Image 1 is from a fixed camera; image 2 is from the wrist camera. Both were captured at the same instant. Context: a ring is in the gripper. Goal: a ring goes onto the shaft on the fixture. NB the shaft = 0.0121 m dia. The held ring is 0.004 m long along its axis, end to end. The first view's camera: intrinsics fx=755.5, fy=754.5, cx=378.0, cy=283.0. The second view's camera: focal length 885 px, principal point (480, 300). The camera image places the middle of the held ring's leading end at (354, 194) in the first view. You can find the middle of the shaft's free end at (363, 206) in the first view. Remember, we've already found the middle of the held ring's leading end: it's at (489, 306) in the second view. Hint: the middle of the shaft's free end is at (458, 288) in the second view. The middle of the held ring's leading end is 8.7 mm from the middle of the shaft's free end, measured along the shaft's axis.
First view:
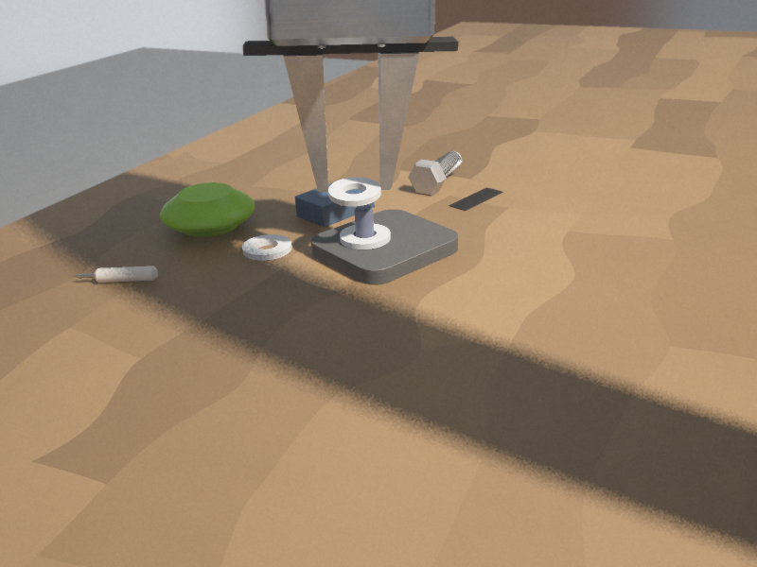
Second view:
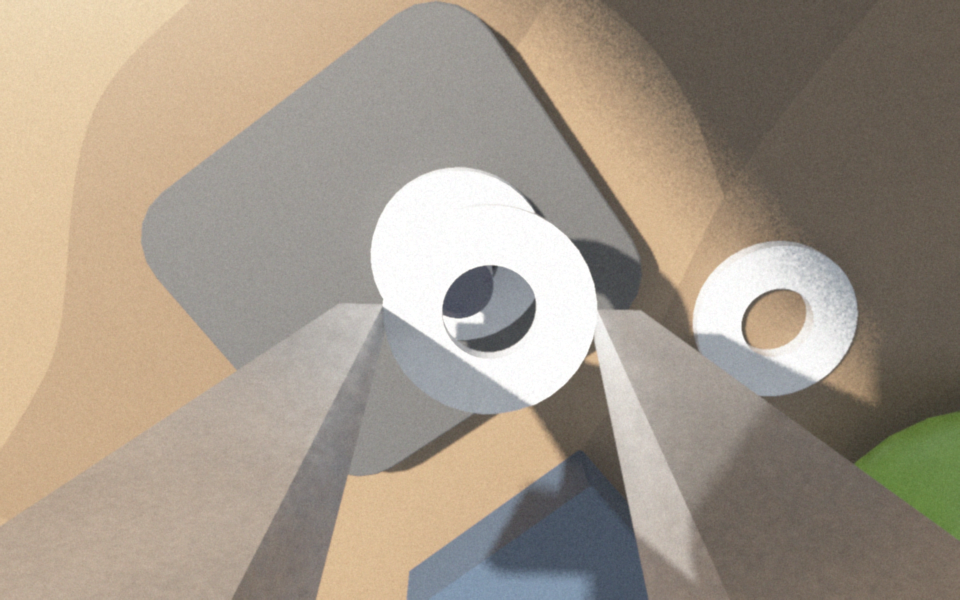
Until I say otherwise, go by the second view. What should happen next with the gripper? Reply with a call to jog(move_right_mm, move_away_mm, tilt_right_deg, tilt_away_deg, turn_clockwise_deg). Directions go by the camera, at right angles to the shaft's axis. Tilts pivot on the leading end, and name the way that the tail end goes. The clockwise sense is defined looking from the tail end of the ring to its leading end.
jog(-5.0, -0.4, -1, 6, 0)
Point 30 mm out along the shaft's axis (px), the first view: (361, 162)
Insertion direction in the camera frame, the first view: [0.04, 0.88, 0.46]
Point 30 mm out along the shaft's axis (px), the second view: (456, 355)
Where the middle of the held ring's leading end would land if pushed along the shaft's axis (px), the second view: (487, 290)
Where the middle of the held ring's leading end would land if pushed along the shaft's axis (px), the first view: (355, 206)
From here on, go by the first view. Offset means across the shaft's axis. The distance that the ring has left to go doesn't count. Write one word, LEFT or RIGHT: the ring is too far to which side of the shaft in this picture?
LEFT
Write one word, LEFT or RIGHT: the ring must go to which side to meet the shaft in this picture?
RIGHT
